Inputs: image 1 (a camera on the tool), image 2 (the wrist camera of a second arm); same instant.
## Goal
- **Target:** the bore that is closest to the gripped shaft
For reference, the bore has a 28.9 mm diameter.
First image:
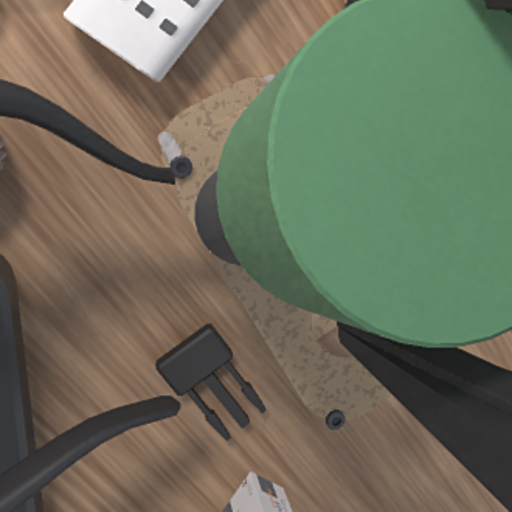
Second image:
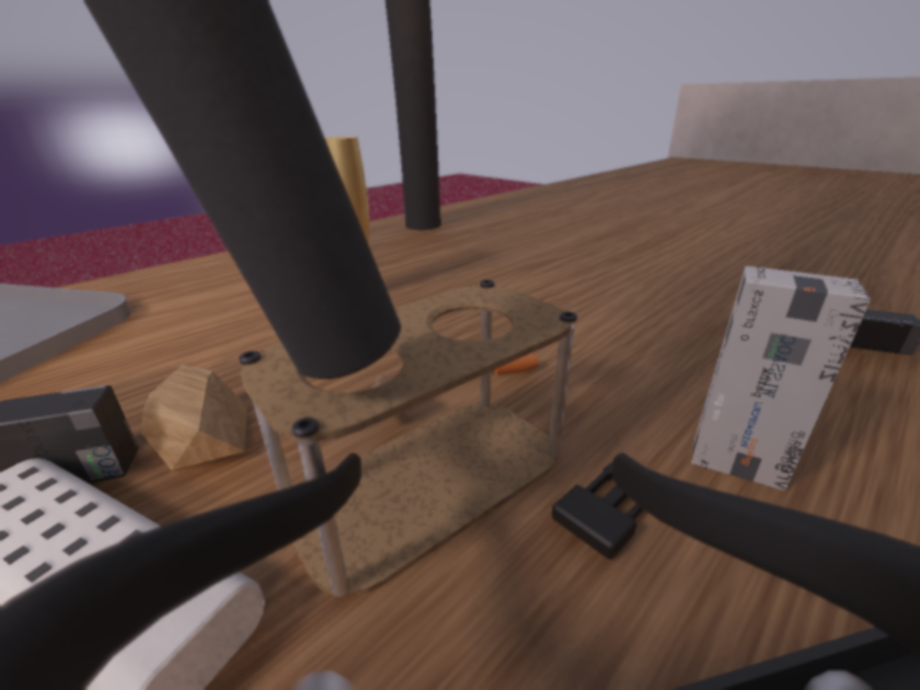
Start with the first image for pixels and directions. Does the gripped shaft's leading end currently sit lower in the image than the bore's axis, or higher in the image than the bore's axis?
lower
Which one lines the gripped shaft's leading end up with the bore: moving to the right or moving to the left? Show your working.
Tip at [247, 212], bore at [289, 196]
Gap along the axis ≈ 11.6 mm
Pushed straight in, it lands at [240, 203]
Its miss has a component of 48.8 px to the left
Scale that way ≈ 3.4 px/mm
Offset = 48.8 / 3.4 = 14.4 mm
Final answer: right
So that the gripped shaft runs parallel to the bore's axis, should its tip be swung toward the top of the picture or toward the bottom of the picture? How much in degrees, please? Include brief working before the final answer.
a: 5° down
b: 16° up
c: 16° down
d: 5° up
Tip at [247, 212]
50 mm back along its center line: [288, 202]
If it were straight, that would be at [291, 267]
The difference has a component of 62.7 px toward the top of the picture
At about 4.63 px/mm, that's 62.7 / 4.63 = 13.5 mm
Its rear end leans asin(13.5 / 50) = 16° that way, so its tip points toward the bottom of the picture
Final answer: b
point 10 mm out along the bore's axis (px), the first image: [297, 203]
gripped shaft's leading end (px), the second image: [352, 349]
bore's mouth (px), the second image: [354, 361]
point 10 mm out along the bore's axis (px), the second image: [350, 331]
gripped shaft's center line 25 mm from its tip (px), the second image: [309, 263]
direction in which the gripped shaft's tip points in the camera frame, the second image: [0.28, 0.82, 0.50]
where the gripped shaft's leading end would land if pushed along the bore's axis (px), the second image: [357, 387]
